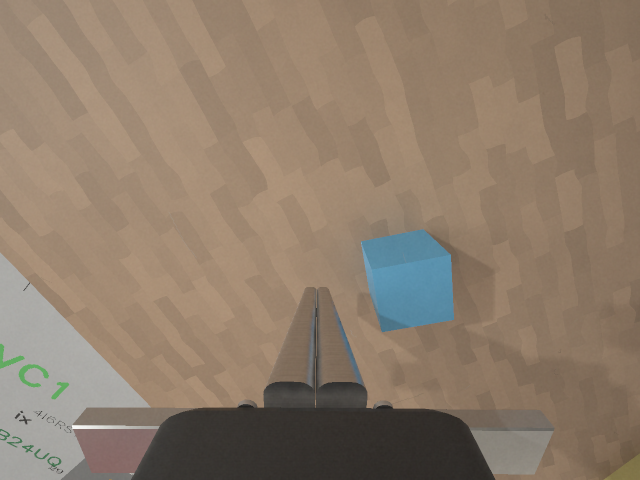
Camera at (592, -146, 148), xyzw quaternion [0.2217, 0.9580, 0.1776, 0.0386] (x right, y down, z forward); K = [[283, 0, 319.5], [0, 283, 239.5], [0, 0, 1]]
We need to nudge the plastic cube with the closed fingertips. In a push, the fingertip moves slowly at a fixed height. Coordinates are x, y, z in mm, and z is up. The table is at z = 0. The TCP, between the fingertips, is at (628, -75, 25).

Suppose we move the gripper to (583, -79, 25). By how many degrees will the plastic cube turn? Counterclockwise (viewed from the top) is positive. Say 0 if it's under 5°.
-35

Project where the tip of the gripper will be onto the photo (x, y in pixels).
(396, 259)

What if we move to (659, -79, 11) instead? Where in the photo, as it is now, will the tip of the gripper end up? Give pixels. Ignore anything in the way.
(263, 301)

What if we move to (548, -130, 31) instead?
(439, 118)

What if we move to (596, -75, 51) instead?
(387, 306)

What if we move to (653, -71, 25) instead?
(277, 324)
